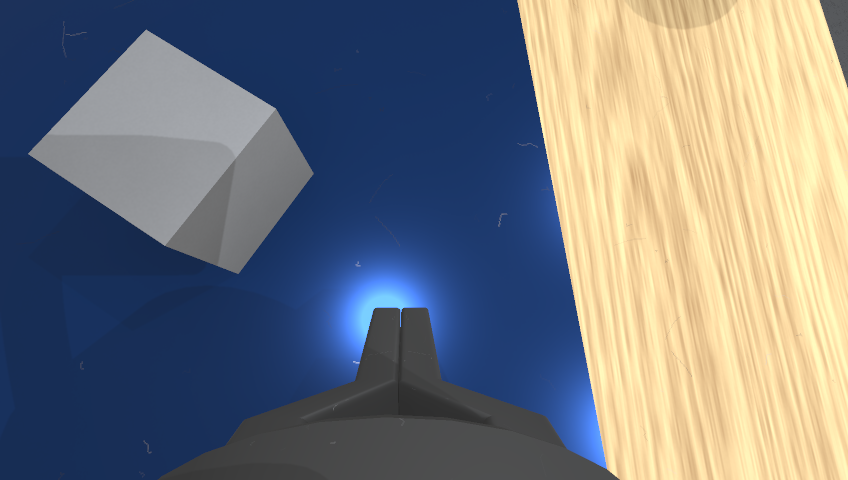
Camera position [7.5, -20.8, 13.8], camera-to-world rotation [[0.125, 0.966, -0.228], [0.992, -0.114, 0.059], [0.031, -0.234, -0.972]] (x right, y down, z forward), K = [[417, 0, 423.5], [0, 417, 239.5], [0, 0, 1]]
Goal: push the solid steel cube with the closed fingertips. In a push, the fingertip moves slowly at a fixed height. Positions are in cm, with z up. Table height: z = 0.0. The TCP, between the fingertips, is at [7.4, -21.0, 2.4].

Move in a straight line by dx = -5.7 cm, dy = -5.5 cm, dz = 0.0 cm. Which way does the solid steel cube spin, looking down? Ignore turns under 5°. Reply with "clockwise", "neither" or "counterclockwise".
neither

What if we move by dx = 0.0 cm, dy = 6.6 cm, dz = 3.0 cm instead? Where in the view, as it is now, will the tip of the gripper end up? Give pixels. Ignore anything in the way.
[720, 294]

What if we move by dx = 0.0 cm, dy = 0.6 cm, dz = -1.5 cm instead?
[423, 334]

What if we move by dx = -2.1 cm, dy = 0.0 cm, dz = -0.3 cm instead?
[392, 259]

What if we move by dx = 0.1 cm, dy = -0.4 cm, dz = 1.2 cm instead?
[382, 341]

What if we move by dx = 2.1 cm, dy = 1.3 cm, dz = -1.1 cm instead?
[455, 408]

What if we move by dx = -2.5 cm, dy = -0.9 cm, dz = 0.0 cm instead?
[358, 250]
